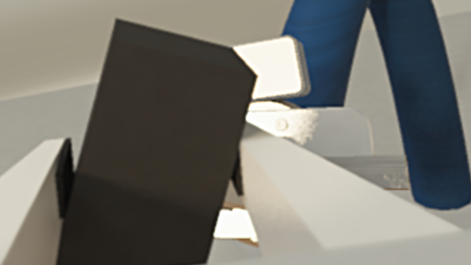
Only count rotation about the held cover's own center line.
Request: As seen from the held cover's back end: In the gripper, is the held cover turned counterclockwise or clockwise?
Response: clockwise
